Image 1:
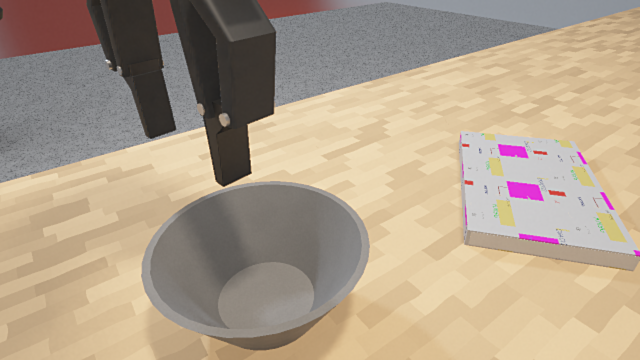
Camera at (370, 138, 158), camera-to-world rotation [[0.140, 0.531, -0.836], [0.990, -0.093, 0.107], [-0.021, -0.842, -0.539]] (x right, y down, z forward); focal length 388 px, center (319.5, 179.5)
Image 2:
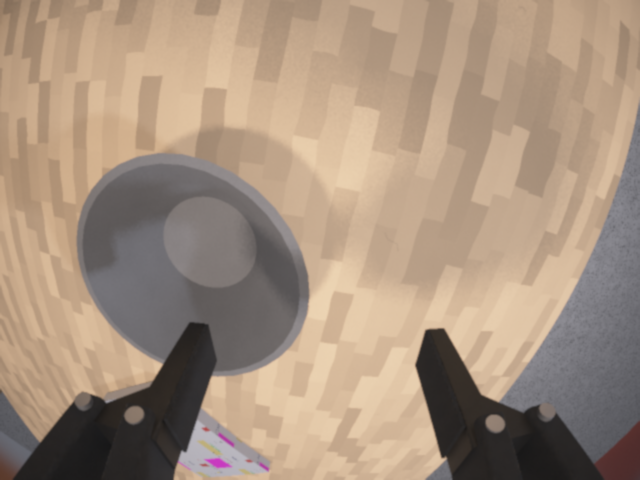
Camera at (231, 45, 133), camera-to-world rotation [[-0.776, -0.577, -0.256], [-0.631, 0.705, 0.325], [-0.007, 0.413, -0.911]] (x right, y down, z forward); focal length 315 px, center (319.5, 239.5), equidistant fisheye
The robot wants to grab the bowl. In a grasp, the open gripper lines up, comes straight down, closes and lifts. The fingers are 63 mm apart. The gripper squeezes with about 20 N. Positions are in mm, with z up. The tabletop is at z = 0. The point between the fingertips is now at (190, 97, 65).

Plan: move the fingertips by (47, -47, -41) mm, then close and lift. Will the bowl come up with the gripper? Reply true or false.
false

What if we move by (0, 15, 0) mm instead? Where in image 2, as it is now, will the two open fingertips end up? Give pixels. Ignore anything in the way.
(194, 365) and (385, 374)

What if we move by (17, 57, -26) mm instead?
(145, 348) and (275, 362)

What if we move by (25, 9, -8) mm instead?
(147, 298) and (338, 310)

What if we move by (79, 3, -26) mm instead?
(70, 179) and (215, 171)

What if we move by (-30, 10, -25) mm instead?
(281, 351) and (431, 350)

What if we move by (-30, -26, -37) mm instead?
(339, 278) and (484, 278)

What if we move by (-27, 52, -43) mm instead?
(236, 366) and (357, 371)

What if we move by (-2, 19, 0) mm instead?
(195, 374) and (381, 383)
